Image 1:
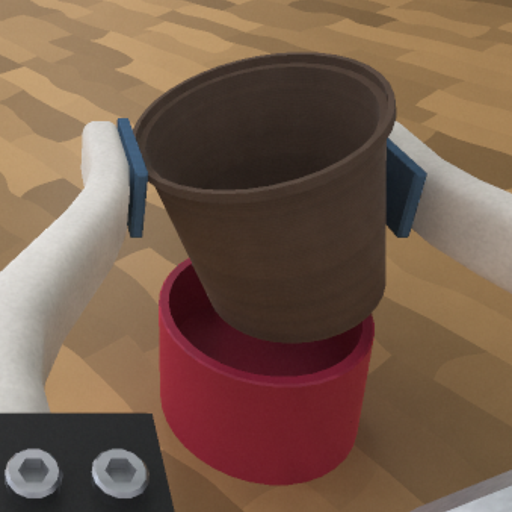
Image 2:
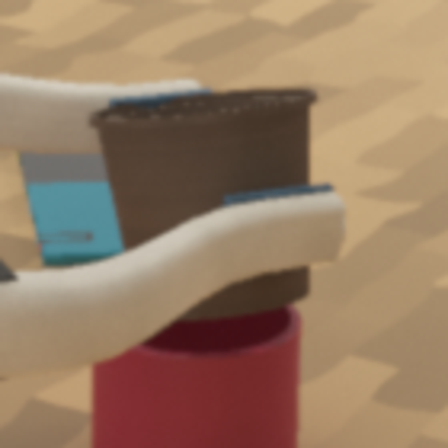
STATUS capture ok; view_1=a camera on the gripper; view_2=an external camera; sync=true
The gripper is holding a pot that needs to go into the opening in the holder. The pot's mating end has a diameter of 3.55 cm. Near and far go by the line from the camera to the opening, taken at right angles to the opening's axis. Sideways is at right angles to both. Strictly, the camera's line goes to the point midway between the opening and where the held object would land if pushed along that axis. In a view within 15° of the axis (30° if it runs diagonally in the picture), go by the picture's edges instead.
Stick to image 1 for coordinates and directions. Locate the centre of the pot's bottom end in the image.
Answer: (291, 277)
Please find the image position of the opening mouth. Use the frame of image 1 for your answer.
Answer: (261, 305)
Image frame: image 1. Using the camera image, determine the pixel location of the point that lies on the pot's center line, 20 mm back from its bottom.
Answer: (274, 204)
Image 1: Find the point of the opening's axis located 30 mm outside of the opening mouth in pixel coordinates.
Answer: (270, 186)
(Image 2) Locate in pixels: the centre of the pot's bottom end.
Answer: (223, 302)
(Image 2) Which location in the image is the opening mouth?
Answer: (197, 316)
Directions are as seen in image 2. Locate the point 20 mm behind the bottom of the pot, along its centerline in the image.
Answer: (213, 206)
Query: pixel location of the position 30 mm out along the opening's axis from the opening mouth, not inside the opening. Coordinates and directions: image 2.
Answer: (200, 179)
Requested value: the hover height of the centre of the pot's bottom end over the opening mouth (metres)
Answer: 0.005
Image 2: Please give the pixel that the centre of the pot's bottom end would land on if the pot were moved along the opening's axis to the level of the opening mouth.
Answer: (222, 325)
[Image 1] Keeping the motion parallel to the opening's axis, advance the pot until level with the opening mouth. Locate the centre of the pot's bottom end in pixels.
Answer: (290, 295)
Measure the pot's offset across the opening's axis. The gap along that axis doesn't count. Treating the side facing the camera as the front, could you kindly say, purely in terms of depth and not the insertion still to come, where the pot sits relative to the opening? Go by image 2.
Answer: In front of it
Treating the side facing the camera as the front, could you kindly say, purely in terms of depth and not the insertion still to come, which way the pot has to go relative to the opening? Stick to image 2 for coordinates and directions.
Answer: Toward the back
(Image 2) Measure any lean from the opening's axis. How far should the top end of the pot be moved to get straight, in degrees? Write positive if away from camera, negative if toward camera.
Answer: -12.5°
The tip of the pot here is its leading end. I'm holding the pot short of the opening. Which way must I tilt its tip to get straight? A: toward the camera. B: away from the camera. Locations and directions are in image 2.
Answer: B
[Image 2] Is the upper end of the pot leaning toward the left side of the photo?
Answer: Yes
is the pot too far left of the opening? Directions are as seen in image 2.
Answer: no
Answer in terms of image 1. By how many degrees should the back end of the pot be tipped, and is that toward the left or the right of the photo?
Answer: 13.3°, toward the right.
